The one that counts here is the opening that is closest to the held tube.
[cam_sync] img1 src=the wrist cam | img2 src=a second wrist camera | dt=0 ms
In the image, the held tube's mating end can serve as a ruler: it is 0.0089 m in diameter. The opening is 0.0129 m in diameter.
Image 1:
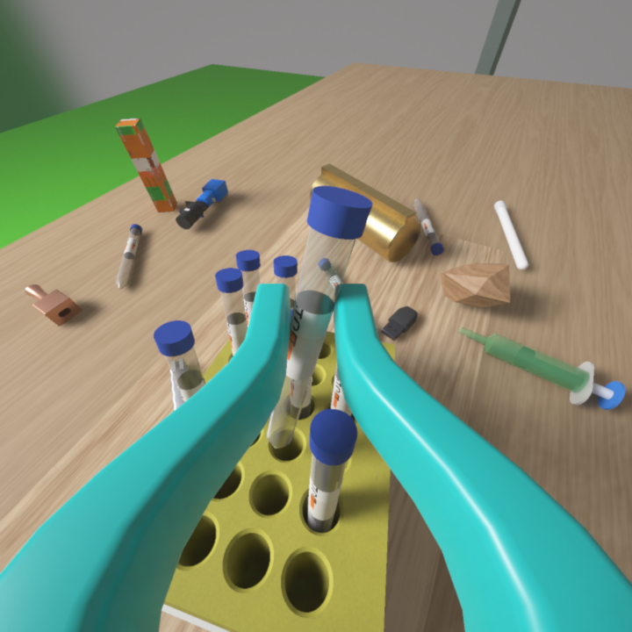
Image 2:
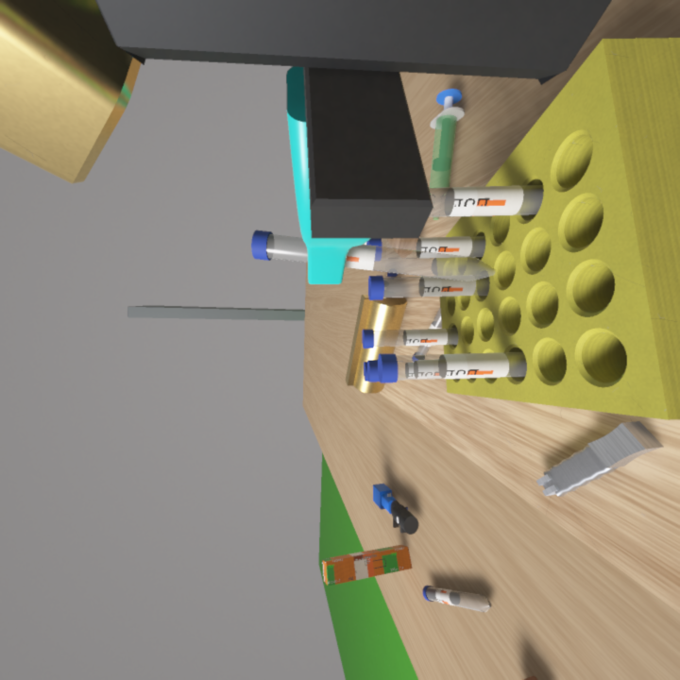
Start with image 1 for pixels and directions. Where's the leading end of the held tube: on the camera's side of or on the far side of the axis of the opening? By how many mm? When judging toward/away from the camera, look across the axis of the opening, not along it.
Camera's side, 3.9 mm
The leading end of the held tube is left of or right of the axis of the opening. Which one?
Left
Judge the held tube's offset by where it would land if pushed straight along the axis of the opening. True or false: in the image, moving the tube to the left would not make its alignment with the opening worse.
False
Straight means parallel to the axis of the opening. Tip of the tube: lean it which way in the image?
Right
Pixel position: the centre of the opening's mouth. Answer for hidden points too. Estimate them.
(287, 443)
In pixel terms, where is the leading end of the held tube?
(277, 445)
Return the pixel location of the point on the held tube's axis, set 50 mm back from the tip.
(301, 352)
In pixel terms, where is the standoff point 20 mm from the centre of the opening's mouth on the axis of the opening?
(286, 414)
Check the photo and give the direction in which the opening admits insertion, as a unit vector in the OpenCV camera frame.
[-0.03, 0.78, 0.62]
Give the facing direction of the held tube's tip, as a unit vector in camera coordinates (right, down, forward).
[-0.20, 0.77, 0.61]
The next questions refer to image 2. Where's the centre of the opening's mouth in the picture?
(503, 270)
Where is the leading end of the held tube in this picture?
(493, 272)
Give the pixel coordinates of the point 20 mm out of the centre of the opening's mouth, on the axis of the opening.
(452, 272)
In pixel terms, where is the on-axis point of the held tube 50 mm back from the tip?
(359, 256)
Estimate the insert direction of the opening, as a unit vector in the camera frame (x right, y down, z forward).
[1.00, -0.03, 0.02]
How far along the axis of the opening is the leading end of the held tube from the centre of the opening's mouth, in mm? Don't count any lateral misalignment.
6.8 mm
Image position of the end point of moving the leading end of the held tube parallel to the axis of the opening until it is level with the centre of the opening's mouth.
(512, 271)
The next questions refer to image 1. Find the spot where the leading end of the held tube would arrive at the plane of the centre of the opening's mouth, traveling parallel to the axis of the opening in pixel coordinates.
(277, 454)
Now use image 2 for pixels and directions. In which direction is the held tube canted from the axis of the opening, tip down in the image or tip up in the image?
Down
